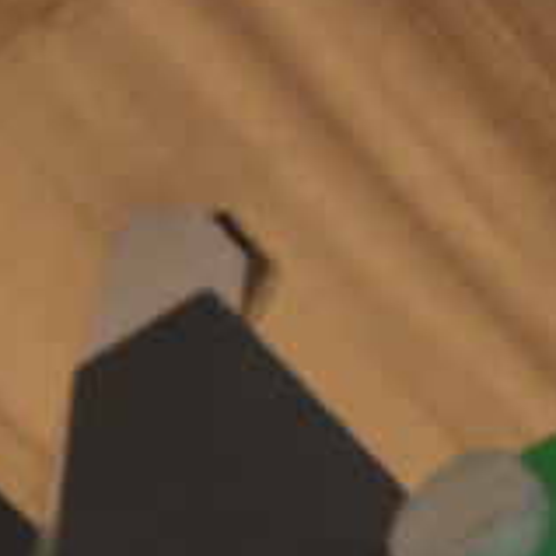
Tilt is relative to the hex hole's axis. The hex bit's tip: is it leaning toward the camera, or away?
away

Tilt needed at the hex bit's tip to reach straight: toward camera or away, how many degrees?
Toward, 4°

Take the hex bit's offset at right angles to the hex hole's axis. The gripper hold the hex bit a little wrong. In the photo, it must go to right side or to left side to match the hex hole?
Right side

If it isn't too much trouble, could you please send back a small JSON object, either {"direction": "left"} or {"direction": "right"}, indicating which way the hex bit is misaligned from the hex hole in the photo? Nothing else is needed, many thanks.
{"direction": "left"}

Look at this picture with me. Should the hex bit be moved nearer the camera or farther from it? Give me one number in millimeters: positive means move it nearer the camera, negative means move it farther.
-1.9 mm

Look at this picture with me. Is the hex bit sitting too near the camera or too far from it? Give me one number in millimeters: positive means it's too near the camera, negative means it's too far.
+1.9 mm

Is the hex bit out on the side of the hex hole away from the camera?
No
